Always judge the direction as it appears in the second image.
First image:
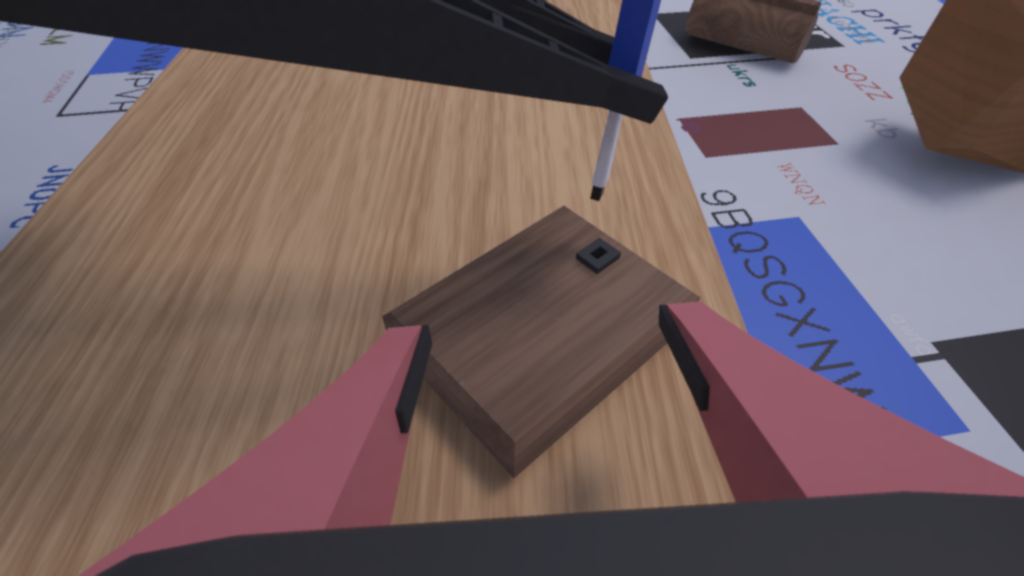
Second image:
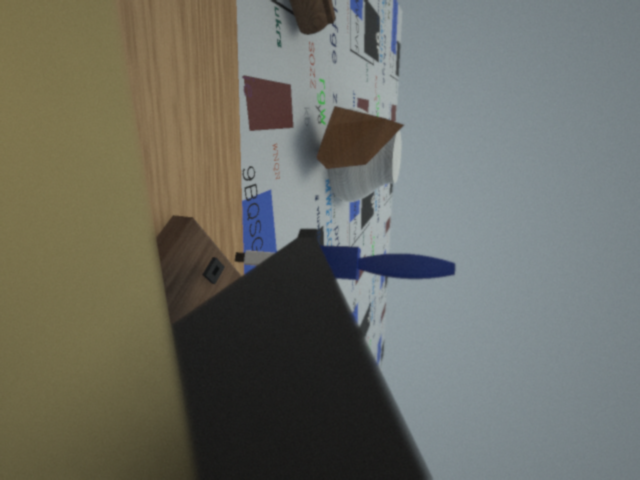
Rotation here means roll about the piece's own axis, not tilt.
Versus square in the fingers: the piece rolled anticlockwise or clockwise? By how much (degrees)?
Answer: Clockwise, 27°
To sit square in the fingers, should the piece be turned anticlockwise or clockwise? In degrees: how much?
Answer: Anticlockwise, 27°
